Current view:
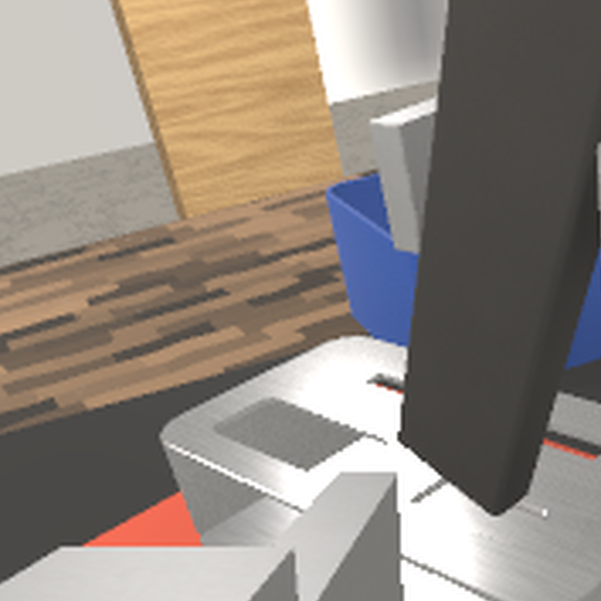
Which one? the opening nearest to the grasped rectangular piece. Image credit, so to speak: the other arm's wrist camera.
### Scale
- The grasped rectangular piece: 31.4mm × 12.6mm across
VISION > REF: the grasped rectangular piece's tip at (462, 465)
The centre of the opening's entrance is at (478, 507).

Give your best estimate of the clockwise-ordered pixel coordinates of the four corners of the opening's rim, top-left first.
(410, 501), (448, 475), (548, 514), (511, 544)
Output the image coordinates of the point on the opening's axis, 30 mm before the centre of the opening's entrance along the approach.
(460, 395)
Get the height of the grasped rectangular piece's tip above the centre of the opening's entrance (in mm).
13.5 mm
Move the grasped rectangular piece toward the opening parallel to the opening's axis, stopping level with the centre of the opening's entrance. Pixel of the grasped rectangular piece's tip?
(470, 513)
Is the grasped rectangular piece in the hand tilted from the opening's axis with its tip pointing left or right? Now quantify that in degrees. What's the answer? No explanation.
Left, 14.1°
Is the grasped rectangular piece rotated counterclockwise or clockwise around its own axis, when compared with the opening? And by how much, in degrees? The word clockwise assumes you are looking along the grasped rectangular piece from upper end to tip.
Counterclockwise, 0.1°
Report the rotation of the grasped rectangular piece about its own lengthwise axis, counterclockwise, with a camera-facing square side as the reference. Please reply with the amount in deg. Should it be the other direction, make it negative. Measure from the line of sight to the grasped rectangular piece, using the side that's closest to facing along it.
-34.2
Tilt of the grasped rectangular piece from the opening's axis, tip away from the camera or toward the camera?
Away
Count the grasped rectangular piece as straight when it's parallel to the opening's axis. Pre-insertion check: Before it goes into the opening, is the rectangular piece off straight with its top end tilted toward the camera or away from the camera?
Its top end is tilted 16.9° toward the camera.
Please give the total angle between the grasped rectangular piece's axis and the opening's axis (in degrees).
21.9°
